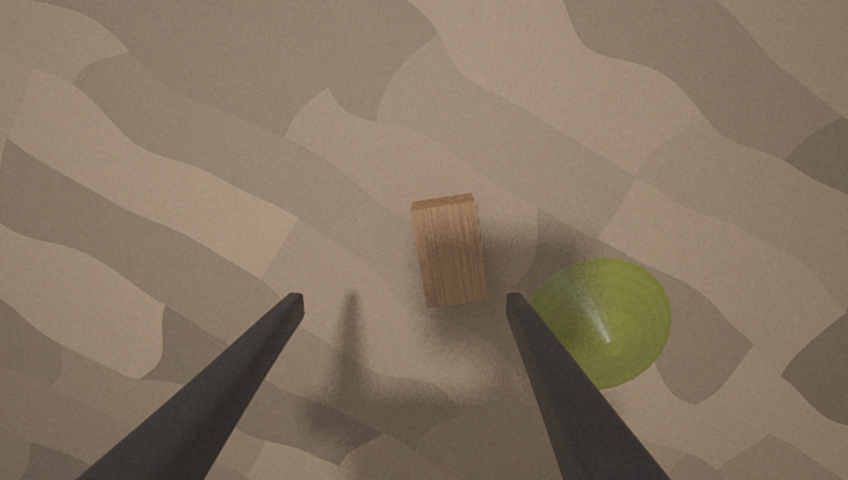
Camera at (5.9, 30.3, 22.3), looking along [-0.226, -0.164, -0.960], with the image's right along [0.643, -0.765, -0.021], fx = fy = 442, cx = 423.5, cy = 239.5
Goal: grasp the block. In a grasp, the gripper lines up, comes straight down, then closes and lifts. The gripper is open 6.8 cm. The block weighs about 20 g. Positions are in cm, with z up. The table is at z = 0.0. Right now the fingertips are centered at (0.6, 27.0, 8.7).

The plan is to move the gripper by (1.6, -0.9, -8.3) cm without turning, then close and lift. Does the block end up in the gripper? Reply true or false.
true

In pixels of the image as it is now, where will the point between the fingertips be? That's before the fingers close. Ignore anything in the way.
(447, 225)

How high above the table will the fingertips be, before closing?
0.4 cm
